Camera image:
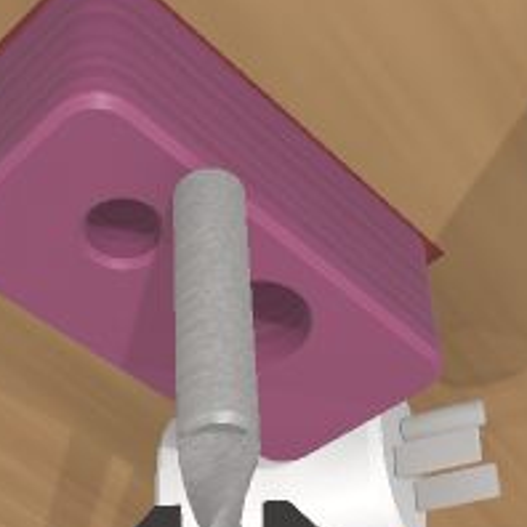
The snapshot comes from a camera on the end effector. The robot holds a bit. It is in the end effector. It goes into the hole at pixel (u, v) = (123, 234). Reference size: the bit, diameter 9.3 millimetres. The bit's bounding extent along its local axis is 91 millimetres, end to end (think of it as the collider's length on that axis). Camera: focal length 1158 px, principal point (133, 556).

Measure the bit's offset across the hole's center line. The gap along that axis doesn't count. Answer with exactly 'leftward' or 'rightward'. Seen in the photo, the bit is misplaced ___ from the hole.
rightward
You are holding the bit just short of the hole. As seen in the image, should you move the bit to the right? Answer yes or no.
No
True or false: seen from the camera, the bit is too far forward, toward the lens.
True
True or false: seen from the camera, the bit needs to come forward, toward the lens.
False
